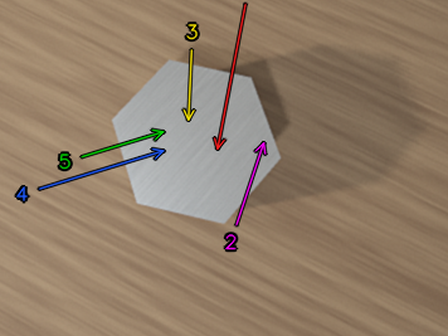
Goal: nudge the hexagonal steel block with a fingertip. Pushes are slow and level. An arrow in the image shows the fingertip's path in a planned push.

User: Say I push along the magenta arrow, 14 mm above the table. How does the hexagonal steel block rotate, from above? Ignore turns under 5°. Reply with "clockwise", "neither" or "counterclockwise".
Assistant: counterclockwise
